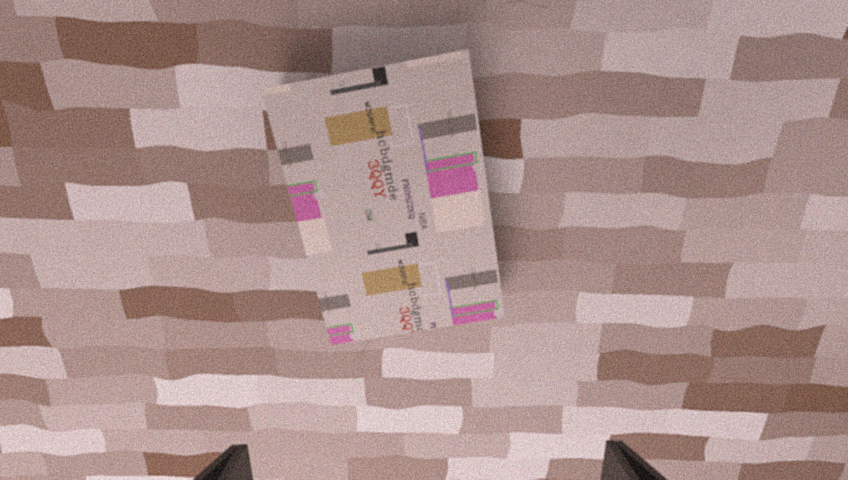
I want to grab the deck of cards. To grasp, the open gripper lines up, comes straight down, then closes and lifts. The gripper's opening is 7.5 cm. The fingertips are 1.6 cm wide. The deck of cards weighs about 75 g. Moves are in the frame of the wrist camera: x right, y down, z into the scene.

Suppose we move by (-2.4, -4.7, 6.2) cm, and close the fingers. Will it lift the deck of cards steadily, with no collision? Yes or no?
No

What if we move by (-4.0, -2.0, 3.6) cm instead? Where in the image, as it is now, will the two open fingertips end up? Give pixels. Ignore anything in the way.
(167, 342) and (419, 339)

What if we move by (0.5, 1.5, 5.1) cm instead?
(327, 438) and (553, 435)
